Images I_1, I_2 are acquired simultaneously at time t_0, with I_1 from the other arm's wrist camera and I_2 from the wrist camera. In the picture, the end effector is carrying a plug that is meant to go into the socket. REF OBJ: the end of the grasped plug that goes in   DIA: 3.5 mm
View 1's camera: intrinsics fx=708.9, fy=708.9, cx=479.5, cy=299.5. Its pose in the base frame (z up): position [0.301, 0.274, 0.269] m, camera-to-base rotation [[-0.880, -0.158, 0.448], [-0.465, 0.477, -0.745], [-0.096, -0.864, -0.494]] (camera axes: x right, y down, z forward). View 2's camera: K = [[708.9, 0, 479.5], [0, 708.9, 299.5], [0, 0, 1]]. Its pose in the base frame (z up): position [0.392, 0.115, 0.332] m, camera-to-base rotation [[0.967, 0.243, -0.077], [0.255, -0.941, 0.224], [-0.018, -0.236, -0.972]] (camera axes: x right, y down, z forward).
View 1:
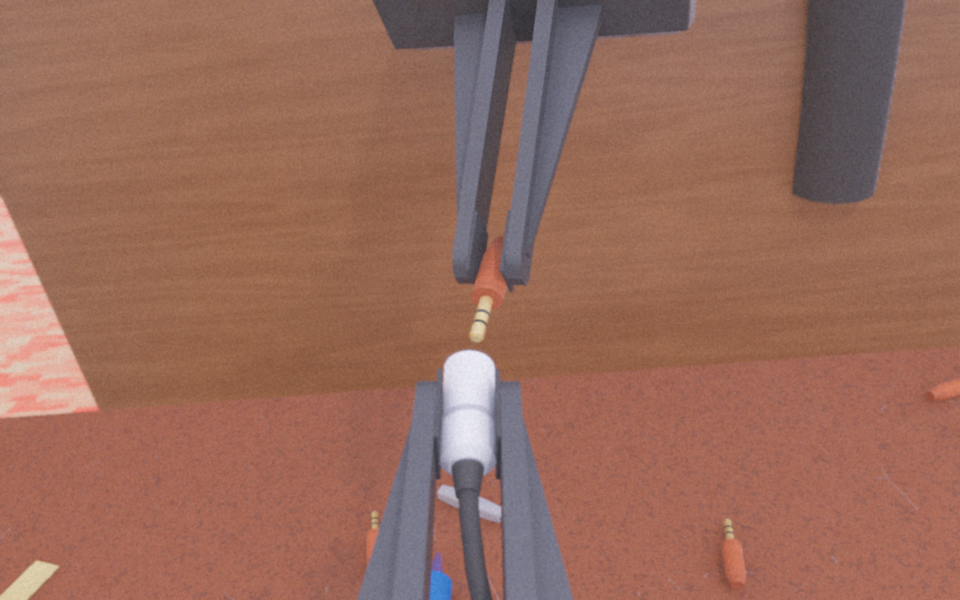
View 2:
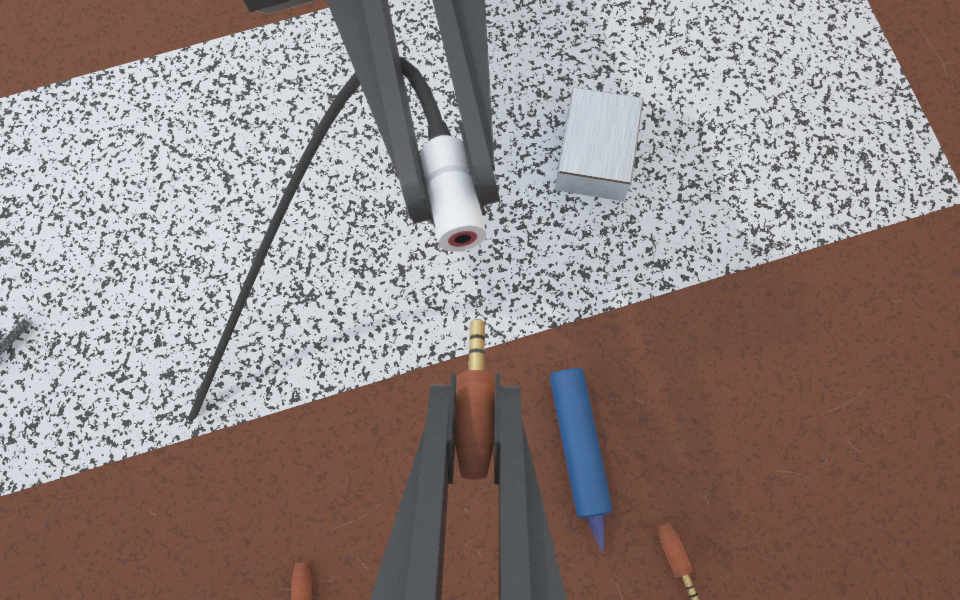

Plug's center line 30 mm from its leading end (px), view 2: (474, 448)
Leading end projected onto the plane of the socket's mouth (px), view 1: (475, 391)
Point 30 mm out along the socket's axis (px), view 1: (470, 284)
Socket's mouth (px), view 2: (462, 238)

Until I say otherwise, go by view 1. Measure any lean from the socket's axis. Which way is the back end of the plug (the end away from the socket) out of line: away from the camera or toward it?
Toward it
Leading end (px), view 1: (475, 339)
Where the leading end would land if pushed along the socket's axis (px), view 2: (462, 255)
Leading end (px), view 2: (477, 321)
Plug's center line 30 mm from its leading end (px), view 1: (498, 257)
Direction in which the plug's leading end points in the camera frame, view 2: [0.02, -0.87, 0.49]
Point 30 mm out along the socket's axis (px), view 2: (489, 359)

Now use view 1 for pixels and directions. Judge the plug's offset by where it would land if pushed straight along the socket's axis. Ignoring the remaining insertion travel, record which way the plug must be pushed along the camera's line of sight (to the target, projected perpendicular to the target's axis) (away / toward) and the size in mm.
Toward, 7.6 mm

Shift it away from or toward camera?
Toward

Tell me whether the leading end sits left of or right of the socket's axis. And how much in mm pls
Right, 1.5 mm

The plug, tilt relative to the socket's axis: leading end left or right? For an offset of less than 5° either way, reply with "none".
Left

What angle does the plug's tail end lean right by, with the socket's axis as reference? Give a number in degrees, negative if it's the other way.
+12
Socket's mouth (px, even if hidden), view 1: (469, 368)
